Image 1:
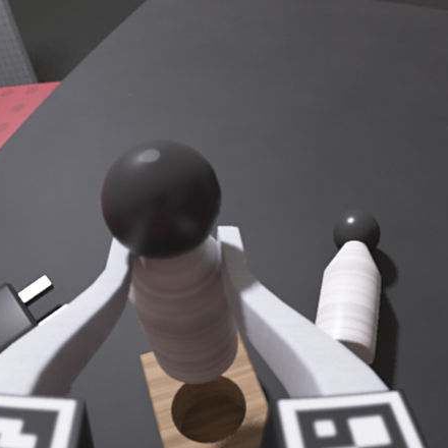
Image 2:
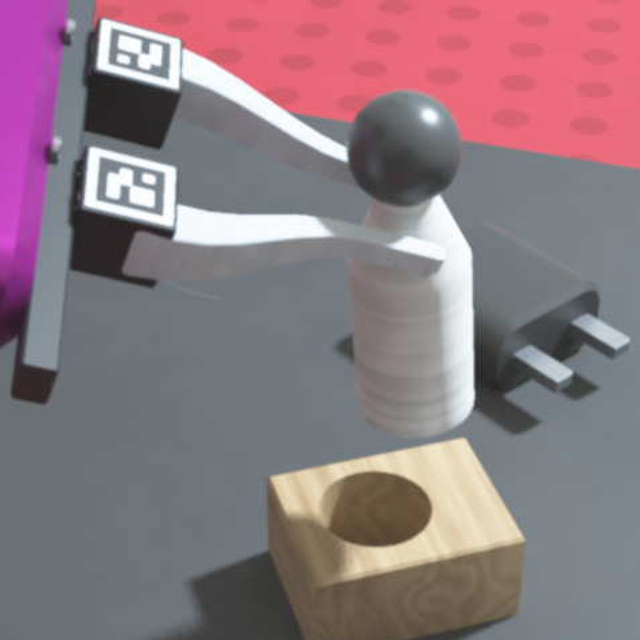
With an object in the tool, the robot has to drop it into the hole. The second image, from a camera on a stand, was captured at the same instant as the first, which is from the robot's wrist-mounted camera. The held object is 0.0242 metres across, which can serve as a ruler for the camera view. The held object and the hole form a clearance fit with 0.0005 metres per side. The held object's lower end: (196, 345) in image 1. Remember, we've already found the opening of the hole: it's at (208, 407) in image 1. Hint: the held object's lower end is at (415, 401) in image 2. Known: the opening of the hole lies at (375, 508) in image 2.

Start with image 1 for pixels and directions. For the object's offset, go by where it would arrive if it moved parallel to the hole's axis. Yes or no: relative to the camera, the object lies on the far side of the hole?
Yes
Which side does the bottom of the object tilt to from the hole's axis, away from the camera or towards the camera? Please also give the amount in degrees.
4.3° away
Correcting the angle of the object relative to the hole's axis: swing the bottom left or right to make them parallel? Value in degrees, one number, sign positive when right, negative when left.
0.9
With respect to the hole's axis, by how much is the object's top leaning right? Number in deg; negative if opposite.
0.9
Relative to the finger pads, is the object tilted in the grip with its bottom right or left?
Right
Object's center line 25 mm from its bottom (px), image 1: (185, 301)
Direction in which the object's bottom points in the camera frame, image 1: [0.13, 0.60, 0.79]
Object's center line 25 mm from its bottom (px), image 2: (411, 305)
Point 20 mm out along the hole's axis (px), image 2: (377, 437)
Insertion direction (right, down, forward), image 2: [-0.01, 0.80, 0.60]
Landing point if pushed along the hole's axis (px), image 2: (411, 507)
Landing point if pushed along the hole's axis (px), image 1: (207, 386)
